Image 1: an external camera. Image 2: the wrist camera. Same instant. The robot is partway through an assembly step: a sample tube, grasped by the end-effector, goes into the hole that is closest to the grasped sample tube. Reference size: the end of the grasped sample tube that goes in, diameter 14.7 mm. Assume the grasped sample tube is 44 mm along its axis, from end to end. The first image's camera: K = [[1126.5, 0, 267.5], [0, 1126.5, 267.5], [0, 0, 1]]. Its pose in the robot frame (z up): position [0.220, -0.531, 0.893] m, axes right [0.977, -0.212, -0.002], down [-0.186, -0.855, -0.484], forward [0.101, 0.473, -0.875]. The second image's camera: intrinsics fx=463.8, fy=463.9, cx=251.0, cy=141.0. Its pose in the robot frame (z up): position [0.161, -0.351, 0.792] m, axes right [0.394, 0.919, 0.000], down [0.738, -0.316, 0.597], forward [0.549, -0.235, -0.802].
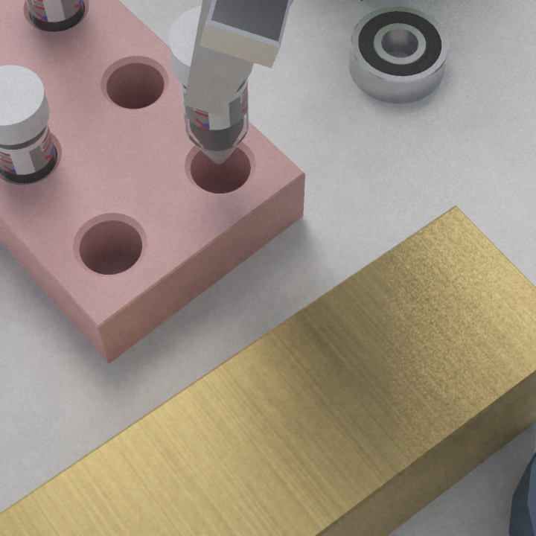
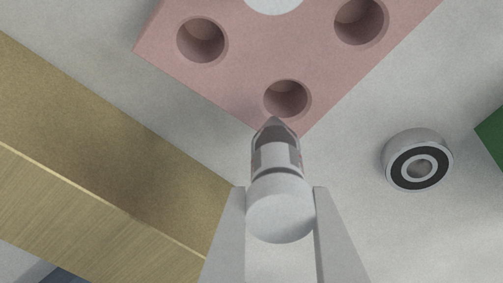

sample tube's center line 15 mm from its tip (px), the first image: (216, 120)
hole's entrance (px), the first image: (220, 165)
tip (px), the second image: (273, 120)
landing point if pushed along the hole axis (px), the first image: (220, 180)
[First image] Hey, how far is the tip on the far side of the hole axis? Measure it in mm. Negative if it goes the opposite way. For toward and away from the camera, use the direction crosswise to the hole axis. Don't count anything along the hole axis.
-4.5
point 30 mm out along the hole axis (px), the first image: (215, 90)
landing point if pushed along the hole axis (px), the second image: (272, 104)
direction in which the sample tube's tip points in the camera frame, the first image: [0.00, 0.48, 0.87]
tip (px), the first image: (219, 157)
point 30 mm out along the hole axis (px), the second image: (291, 156)
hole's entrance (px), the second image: (285, 101)
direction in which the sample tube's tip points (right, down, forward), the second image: [0.00, -0.60, 0.80]
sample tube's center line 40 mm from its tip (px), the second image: (279, 209)
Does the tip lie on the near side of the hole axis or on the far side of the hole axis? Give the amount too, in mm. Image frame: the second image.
far side, 0.5 mm
